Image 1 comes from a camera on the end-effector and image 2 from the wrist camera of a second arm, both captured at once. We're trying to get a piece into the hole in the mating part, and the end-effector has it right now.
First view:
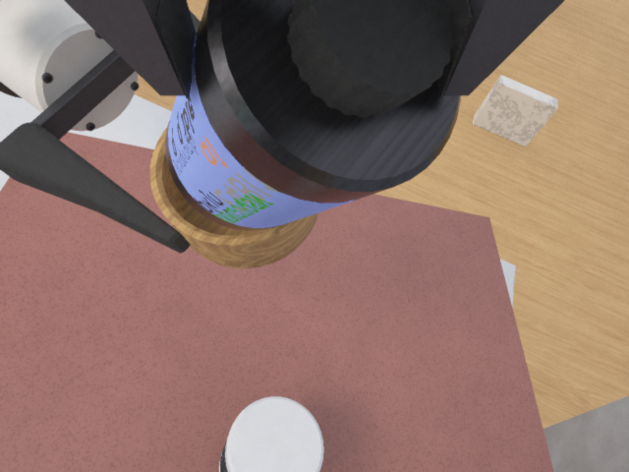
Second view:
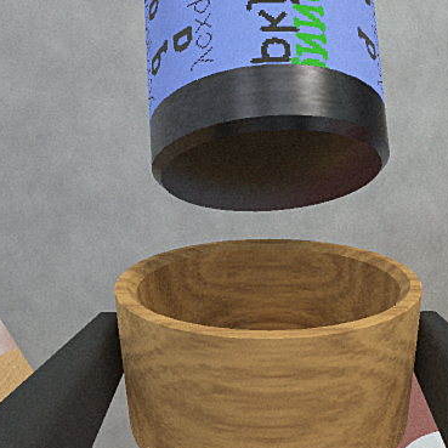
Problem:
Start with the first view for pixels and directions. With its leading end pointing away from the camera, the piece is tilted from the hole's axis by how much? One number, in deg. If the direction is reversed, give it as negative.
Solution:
21

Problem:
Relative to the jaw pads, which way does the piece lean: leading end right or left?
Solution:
Left

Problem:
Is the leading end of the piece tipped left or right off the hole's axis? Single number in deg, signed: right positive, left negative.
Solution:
-18

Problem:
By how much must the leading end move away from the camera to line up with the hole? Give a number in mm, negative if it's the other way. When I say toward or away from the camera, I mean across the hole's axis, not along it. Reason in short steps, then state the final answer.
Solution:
The first view: leading end at (247, 153), hole at (235, 163)
The second view: leading end at (271, 179), hole at (269, 273)
Let g be the gap along the axis, d the offset away from the first view's camera, and s the offset to the right in the first view
s ≈ 5.5 mm
In the first view it looks 2.3 mm out along the axis: 0.5 g + 0.86 d - 0.02 s = 2.3
In the second view it looks 23.3 mm out along the axis: 0.95 g - 0.25 d + 0.17 s = 23.3
Solving: g = 21.1 mm, d = -9.4 mm
=> 9.4

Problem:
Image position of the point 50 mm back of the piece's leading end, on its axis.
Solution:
(296, 104)

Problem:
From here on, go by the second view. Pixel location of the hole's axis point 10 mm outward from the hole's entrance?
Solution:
(269, 232)

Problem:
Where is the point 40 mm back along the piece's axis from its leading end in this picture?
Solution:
(260, 30)

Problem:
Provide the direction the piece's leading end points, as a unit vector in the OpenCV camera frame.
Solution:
[0.07, 0.99, -0.12]

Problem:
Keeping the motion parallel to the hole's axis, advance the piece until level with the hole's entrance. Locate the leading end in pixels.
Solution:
(271, 260)

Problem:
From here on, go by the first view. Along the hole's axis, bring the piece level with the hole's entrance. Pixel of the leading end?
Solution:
(254, 179)
